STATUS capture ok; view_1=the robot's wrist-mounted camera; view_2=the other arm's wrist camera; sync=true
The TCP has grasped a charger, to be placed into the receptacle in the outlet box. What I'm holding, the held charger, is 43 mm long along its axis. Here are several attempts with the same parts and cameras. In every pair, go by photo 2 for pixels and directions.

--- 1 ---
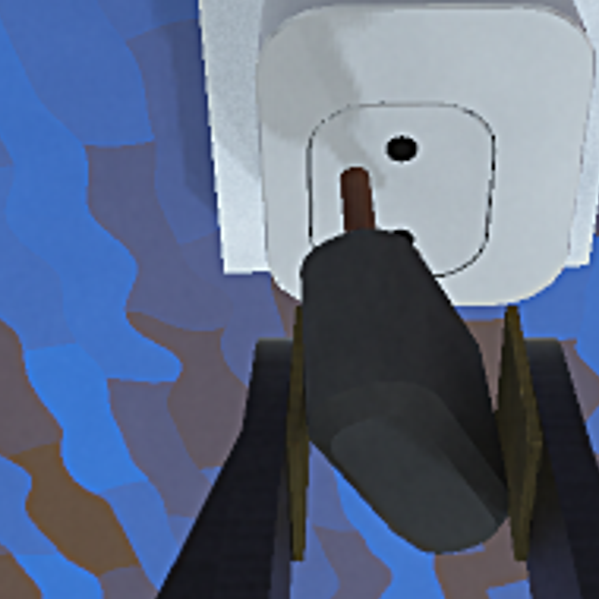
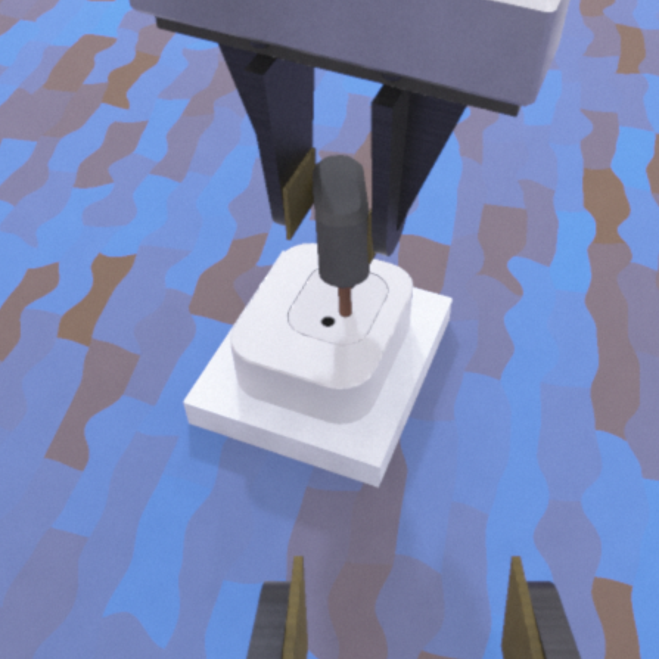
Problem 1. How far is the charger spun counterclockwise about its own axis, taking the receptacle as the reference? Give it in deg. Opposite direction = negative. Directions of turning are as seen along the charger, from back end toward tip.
+25.2

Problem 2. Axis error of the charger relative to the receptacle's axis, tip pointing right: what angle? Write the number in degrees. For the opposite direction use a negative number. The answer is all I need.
+1.3
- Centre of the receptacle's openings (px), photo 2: [338, 302]
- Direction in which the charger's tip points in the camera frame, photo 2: [0.01, 0.72, 0.70]

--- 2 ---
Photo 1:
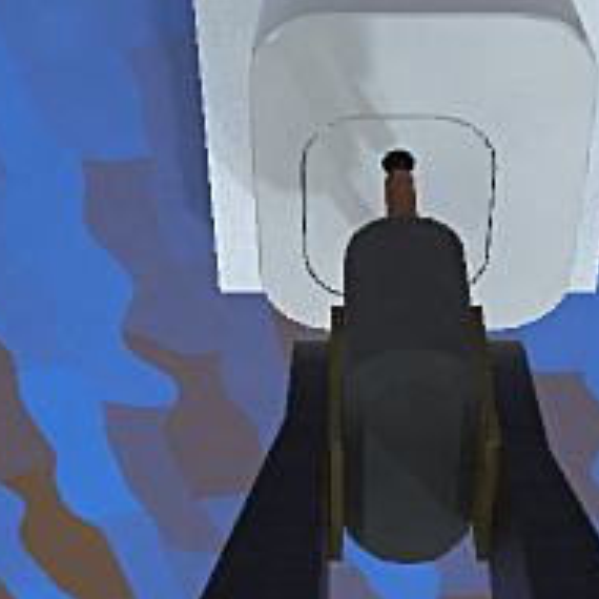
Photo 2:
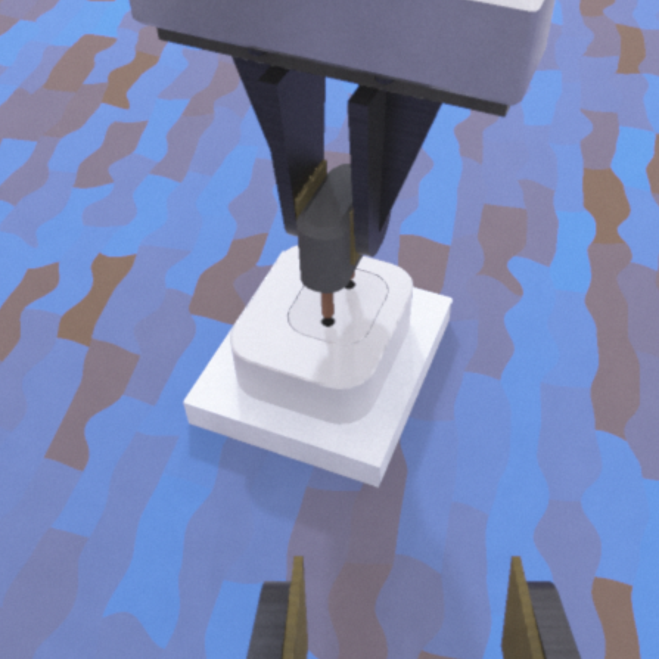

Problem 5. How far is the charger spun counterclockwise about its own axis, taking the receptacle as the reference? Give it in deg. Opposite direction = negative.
0.0

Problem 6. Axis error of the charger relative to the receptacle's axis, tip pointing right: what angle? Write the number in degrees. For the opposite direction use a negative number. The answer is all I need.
0.0
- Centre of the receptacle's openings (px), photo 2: [338, 302]
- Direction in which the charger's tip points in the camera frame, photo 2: [-0.02, 0.65, 0.76]

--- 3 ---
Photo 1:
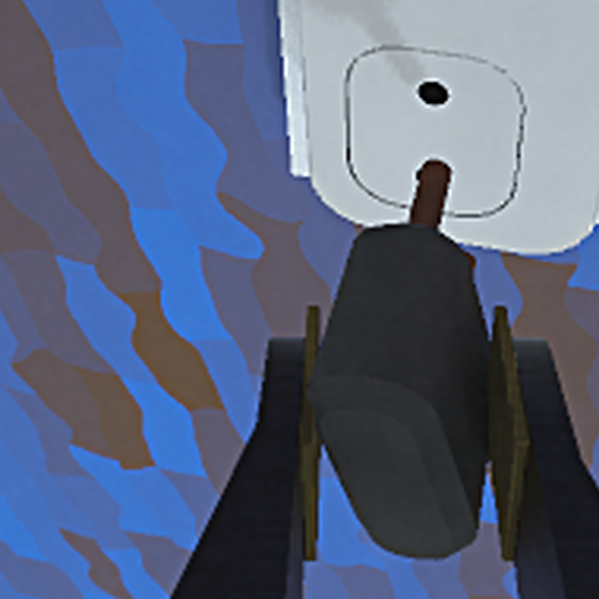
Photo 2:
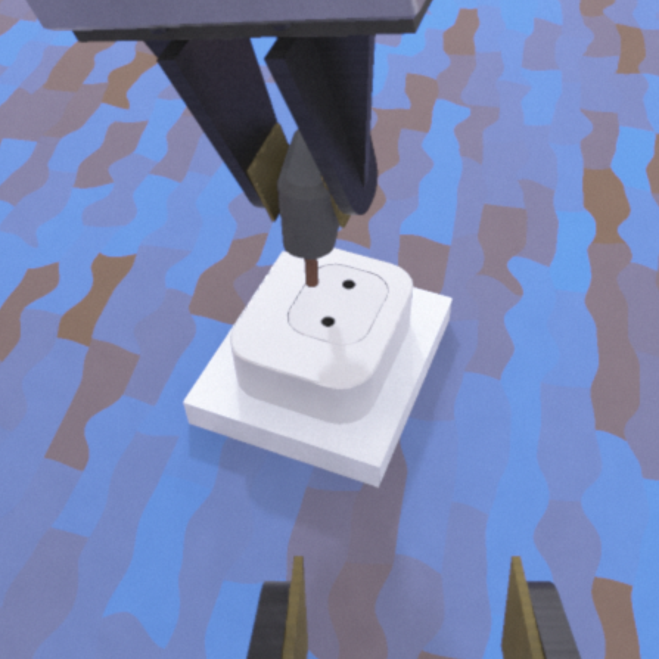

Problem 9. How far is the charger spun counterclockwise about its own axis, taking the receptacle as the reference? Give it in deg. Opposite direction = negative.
+13.6

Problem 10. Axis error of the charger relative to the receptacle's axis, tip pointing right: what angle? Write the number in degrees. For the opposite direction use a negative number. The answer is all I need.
+0.1
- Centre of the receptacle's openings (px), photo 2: [338, 302]
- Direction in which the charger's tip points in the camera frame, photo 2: [-0.02, 0.66, 0.75]

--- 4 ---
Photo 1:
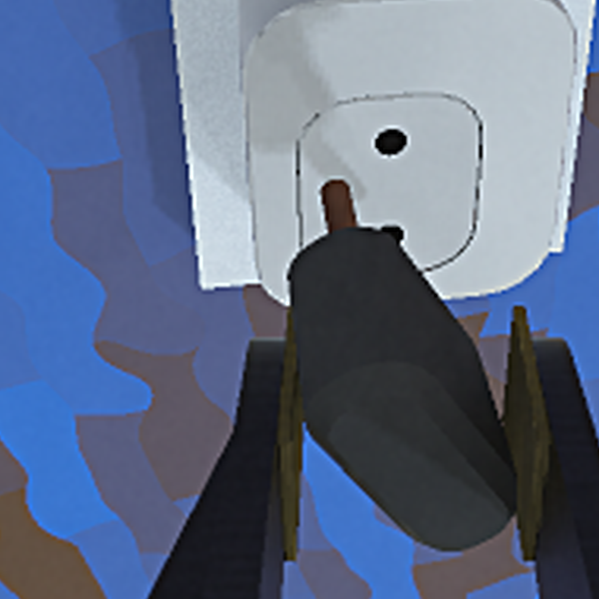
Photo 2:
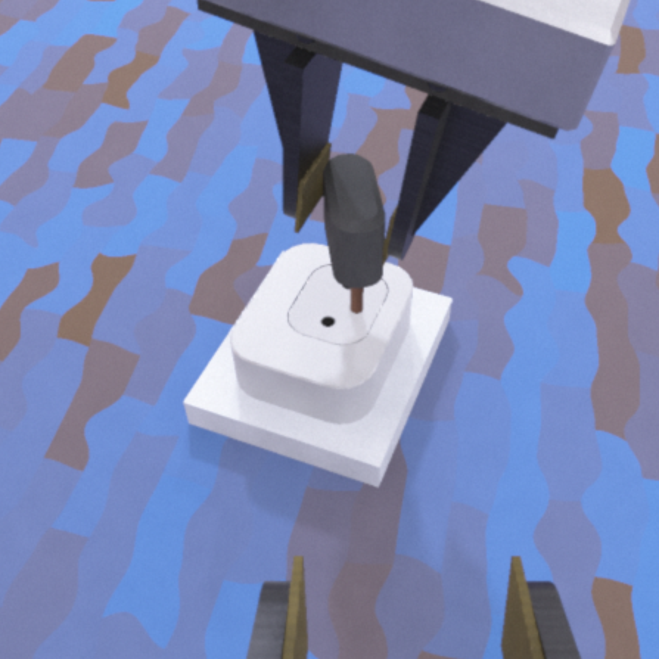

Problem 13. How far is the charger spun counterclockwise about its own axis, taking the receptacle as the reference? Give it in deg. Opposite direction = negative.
+29.5

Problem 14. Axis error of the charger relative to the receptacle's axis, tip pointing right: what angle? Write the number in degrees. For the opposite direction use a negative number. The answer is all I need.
0.0
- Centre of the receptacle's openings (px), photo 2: [338, 302]
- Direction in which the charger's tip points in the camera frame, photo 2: [-0.02, 0.65, 0.76]

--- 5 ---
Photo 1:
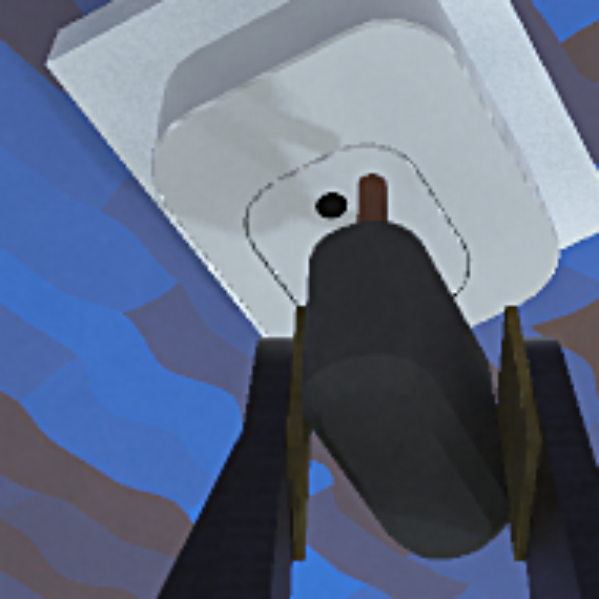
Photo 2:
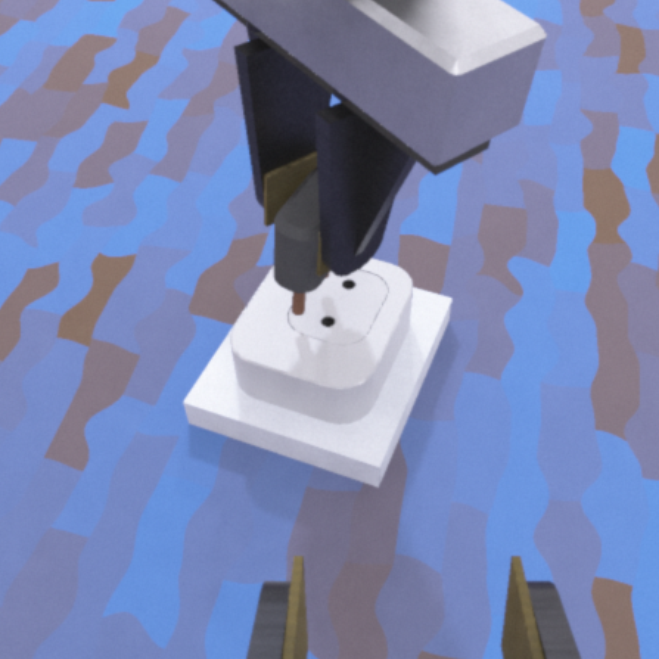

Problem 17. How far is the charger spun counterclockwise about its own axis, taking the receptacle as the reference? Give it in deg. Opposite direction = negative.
-3.1

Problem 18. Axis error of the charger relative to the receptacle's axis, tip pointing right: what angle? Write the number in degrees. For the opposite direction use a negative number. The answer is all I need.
-5.0
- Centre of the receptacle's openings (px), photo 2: [338, 302]
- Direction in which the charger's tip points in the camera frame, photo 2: [-0.11, 0.62, 0.77]
